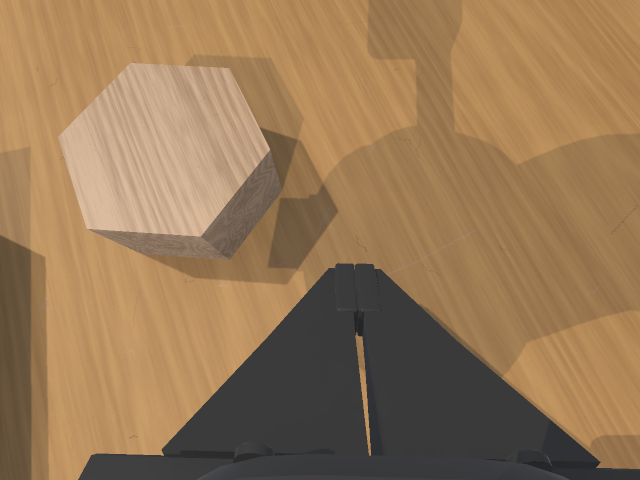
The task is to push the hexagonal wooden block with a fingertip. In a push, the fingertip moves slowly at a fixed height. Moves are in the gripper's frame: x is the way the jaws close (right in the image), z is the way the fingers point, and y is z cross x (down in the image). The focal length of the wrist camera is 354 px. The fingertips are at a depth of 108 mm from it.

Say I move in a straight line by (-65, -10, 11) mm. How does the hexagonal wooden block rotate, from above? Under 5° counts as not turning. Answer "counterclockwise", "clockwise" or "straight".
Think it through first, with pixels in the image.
The push goes from (353, 275) to (147, 227).
In the image, it goes mostly left.
The center of mass is at (182, 166). Projected to the push's height, it's at (170, 152).
The push's line passes below the center of mass.
Pushing left, below the center of mass, turns it clockwise.
Answer: clockwise

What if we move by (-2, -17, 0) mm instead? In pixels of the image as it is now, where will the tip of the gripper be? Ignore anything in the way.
(348, 227)

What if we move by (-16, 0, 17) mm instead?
(304, 245)

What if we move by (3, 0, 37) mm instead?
(356, 217)
